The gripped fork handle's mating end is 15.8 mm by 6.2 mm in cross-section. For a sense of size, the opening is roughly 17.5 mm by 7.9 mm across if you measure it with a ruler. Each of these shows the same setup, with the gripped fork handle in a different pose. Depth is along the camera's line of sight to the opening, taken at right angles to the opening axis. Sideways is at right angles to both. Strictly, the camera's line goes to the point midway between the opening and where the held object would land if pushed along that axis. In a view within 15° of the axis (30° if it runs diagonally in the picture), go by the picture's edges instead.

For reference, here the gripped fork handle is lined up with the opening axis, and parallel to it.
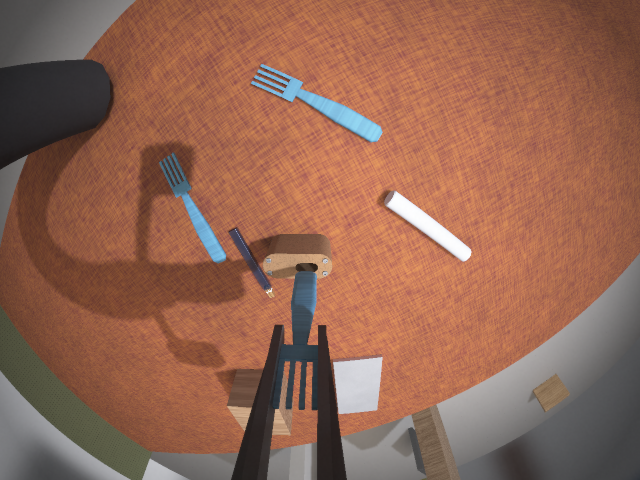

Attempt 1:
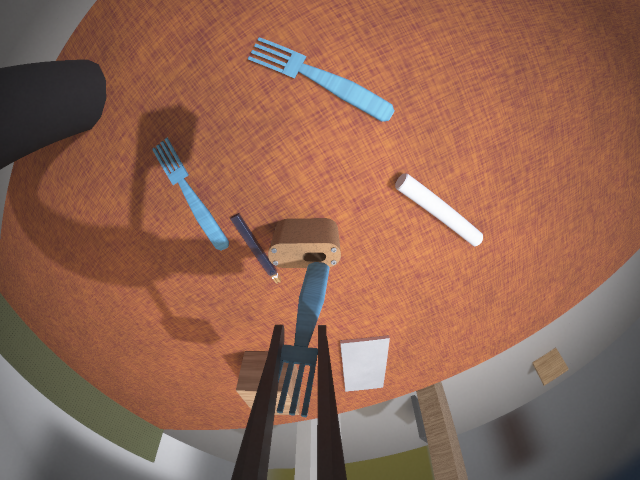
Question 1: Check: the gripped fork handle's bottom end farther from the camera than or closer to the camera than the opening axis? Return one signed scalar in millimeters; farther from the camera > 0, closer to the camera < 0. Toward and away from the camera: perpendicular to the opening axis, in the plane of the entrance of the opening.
+3.2
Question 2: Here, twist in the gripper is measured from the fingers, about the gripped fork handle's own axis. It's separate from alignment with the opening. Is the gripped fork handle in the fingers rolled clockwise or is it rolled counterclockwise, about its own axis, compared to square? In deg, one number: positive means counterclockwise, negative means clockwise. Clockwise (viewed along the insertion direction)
0
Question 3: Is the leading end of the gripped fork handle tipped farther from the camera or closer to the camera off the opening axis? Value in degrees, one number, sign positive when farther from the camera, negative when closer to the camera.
0
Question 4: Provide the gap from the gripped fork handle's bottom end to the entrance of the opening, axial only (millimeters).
4.7 mm

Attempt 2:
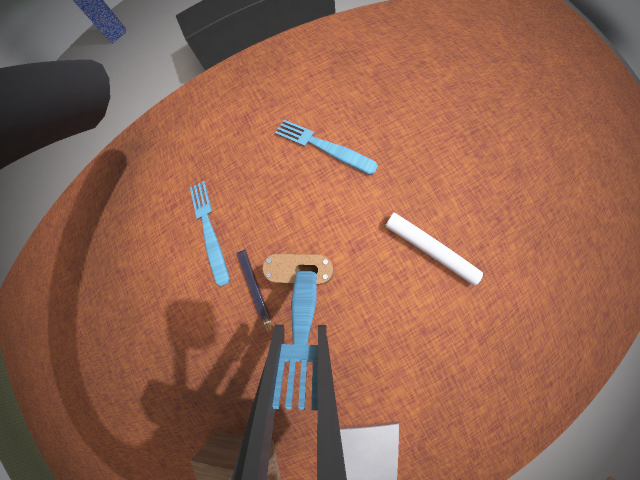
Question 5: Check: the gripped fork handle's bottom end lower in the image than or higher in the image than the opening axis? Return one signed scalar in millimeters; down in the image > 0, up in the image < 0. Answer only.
+2.3
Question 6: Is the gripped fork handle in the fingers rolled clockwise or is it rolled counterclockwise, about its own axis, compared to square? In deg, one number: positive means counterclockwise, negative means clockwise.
0
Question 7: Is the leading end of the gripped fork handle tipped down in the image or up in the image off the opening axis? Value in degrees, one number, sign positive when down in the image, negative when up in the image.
-33
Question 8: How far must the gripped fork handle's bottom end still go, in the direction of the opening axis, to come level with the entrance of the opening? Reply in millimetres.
Unclear when looking along the axis: probably 0 to 16 mm. A side view would settle it.

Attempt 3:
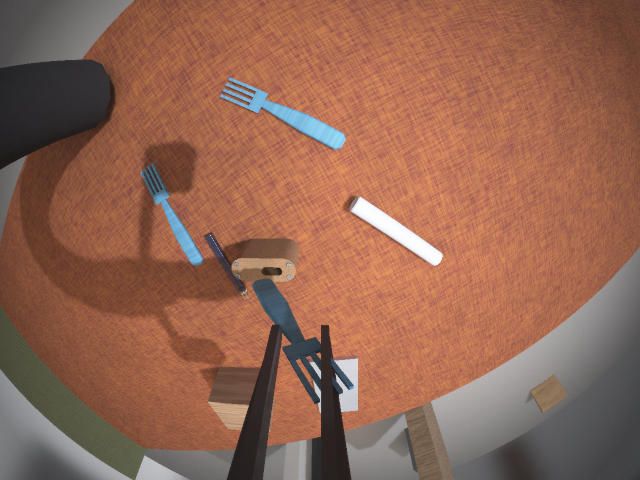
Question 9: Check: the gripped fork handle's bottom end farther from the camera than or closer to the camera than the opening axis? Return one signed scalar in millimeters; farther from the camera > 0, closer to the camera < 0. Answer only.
-1.5
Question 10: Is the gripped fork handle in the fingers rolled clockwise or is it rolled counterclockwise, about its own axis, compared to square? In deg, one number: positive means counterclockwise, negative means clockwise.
+1
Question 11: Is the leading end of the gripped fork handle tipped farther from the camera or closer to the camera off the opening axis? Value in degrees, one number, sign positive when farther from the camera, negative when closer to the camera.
+14
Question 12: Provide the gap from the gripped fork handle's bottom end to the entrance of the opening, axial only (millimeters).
21.0 mm
